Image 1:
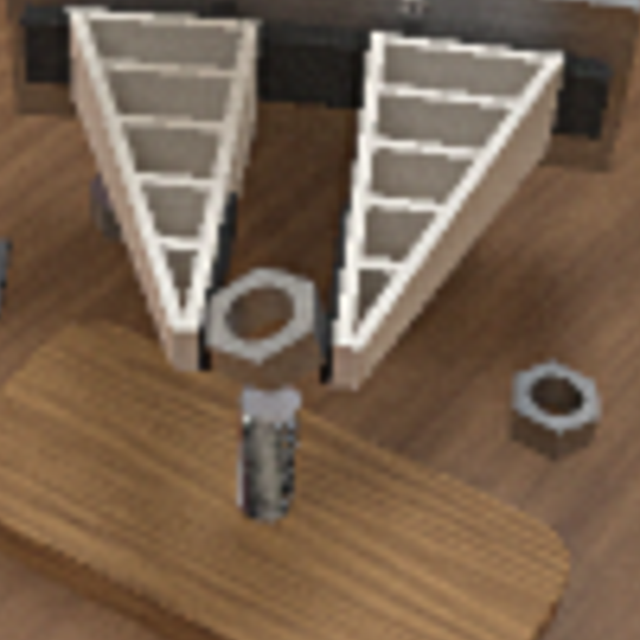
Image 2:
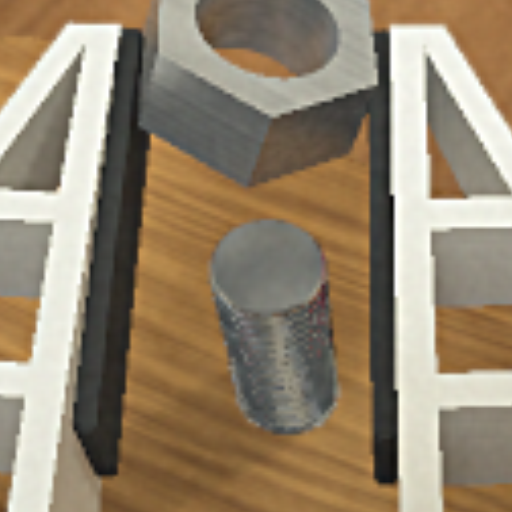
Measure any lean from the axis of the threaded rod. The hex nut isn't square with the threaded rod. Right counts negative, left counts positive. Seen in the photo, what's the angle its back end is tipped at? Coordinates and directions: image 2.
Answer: -17°
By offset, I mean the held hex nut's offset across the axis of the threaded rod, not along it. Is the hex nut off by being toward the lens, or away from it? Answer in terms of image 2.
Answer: Away from the lens, 5 mm.
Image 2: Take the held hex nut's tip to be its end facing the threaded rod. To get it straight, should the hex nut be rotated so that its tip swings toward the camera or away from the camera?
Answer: Away from the camera
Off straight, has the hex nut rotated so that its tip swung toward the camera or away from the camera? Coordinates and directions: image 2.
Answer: Toward the camera
